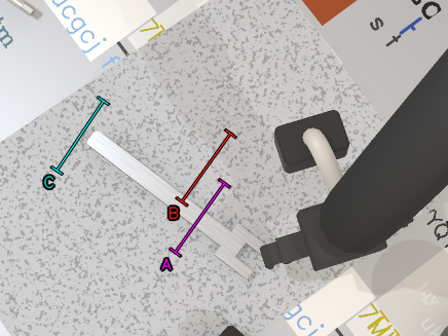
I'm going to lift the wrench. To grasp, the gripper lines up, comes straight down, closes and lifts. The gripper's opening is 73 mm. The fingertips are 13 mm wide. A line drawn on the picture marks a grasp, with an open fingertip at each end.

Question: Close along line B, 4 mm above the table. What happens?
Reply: A finger hits the wrench on the way in.
